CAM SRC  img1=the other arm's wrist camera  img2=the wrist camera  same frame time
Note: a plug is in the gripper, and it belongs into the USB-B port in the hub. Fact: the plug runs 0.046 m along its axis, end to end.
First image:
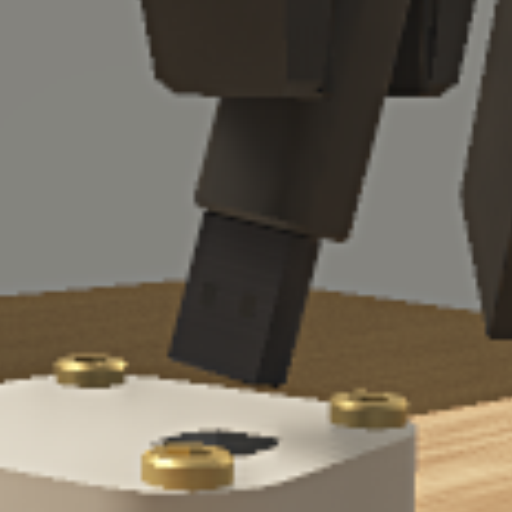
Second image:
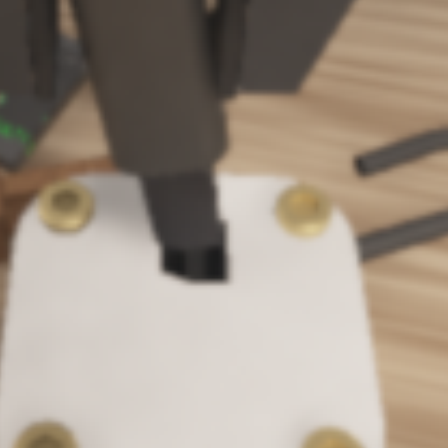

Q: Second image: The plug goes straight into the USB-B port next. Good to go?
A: Not yet. Tilt the plug's rear end 11° right and 8° toward the camera, pivoting on its bottom. Move the plug 0.9 mm right. Then guide it straight in.
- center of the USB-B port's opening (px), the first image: (223, 441)
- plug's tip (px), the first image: (232, 374)
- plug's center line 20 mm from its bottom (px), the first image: (295, 126)
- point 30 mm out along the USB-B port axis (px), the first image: (231, 55)
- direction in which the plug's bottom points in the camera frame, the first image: [-0.24, 0.97, 0.02]
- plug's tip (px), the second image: (188, 222)
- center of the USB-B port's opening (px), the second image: (194, 250)
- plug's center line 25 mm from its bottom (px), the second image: (148, 40)
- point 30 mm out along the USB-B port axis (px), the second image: (208, 67)
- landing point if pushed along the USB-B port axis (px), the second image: (186, 248)
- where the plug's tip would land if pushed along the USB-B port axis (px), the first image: (231, 440)
